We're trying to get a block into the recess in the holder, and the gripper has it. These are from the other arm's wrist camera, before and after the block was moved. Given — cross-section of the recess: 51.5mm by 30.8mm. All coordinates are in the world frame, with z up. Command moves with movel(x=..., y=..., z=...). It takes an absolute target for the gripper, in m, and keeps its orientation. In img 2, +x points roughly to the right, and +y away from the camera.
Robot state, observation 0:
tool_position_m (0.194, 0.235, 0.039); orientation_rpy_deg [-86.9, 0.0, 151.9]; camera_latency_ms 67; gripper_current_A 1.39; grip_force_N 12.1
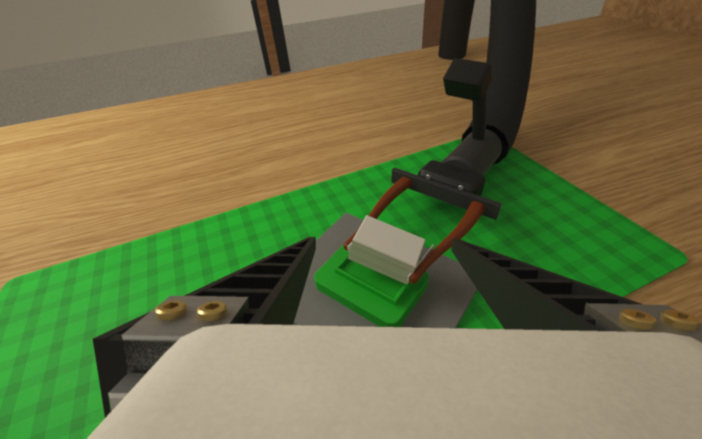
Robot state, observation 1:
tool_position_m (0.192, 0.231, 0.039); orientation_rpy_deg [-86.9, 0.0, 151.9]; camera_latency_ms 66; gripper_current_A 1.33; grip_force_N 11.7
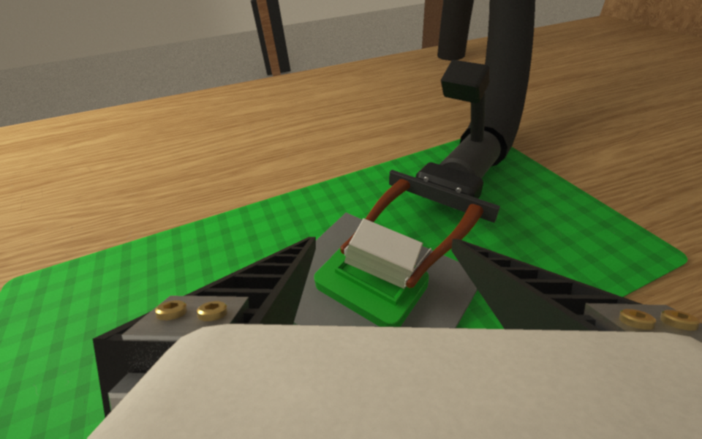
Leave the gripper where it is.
movel(x=0.192, y=0.231, z=0.039)
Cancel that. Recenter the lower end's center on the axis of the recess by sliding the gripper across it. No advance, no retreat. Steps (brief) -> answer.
Now at (0.192, 0.231, 0.039)
Move by (-0.002, -0.001, 0.000)
x: 0.192 - 0.002 = 0.190
y: 0.231 - 0.001 = 0.230
z: 0.039 + 0.000 = 0.039
Final answer: movel(x=0.190, y=0.230, z=0.039)
